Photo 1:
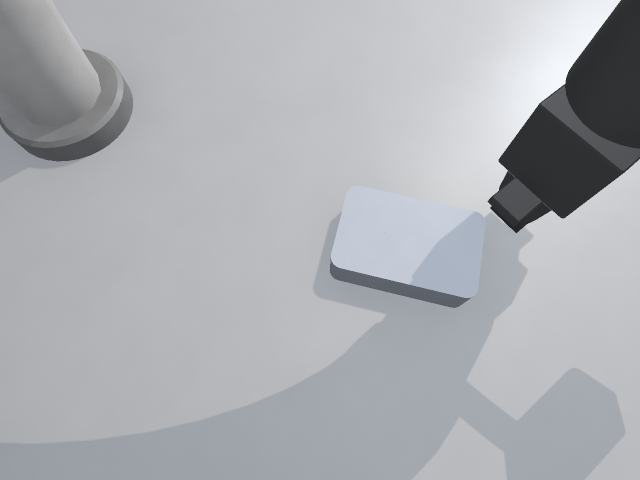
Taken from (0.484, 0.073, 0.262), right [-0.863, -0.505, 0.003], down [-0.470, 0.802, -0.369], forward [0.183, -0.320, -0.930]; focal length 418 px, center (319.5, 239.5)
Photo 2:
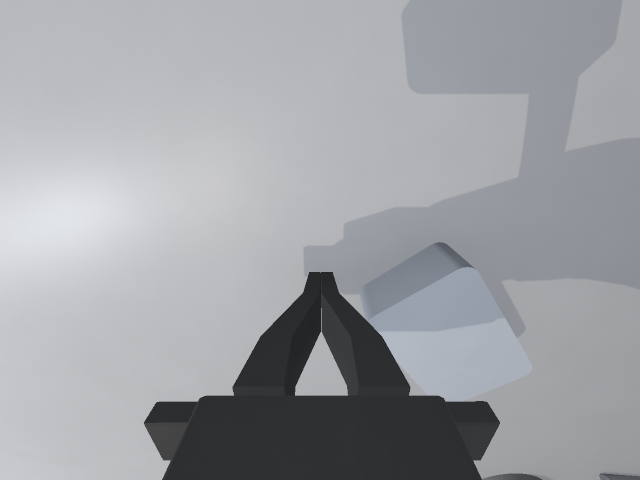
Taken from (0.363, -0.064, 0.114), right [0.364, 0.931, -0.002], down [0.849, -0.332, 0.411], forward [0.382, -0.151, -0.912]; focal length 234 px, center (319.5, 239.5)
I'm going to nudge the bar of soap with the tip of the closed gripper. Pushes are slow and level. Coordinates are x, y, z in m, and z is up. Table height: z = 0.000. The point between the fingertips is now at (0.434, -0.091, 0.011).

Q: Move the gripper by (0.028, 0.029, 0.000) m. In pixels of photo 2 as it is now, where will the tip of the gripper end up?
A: (387, 313)

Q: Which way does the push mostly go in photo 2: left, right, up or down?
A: right

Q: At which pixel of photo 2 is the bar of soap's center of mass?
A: (442, 329)

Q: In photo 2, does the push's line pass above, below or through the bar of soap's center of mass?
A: Through it

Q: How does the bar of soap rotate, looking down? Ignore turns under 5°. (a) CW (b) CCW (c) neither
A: c

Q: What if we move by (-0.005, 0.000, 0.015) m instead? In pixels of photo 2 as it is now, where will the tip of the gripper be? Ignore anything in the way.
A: (317, 302)
